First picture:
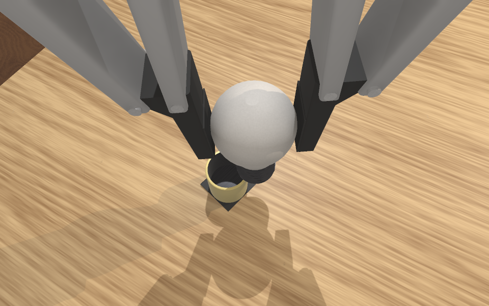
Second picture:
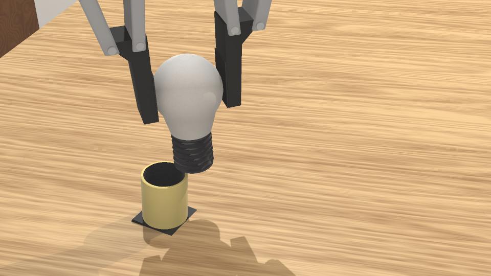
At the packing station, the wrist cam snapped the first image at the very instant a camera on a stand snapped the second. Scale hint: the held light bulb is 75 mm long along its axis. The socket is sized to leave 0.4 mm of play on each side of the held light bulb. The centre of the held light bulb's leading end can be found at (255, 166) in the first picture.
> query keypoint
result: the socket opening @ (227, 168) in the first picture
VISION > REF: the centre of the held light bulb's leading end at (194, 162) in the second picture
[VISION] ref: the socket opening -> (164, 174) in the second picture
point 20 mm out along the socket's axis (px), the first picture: (226, 157)
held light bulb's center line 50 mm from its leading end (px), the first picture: (253, 128)
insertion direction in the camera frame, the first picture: [-0.02, 0.41, 0.91]
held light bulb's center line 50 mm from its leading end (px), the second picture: (187, 94)
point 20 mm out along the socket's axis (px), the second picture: (163, 148)
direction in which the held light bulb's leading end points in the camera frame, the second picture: [0.03, 0.83, 0.55]
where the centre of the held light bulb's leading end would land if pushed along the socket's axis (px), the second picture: (193, 171)
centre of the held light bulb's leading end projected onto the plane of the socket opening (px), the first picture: (255, 169)

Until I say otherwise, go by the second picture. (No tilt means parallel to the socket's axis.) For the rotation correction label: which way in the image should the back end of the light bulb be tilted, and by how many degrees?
Right, 5°

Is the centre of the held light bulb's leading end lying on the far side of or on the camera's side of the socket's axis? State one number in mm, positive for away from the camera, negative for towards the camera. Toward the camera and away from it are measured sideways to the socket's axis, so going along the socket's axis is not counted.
+3
